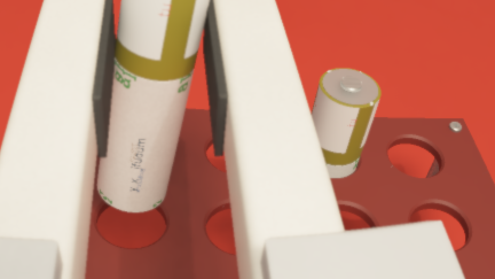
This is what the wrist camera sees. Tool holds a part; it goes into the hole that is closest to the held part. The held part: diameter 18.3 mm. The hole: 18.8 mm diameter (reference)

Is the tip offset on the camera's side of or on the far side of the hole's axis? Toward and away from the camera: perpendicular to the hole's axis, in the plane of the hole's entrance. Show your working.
Tip at (131,187), hole at (131,218)
Gap along the axis ≈ 7.5 mm
Pushed straight in, it lands at (131,205)
Its miss has a component of 13.3 px away from the camera
Scale that way ≈ 2.81 px/mm
Offset = 13.3 / 2.81 = 4.7 mm
Final answer: Far side
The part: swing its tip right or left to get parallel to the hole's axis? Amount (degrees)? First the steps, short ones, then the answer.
Tip at (131,187)
50 mm back along its center line: (160,26)
If it were straight, that would be at (136,29)
The difference has a component of 23.8 px right
At about 4.66 px/mm, that's 23.8 / 4.66 = 5.1 mm
Its tail end leans asin(5.1 / 50) = 6° that way, so its tip points left
Final answer: Right, 6°
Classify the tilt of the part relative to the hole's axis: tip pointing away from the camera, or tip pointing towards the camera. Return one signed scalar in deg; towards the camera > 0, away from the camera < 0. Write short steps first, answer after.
If it were straight, the part would be seen about 42° from end-on
It's seen about 44° from end-on
Its tail end leans 44 - 42 = 2° away from the camera, so its tip points towards the camera
Final answer: +2
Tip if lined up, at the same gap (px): (132,201)
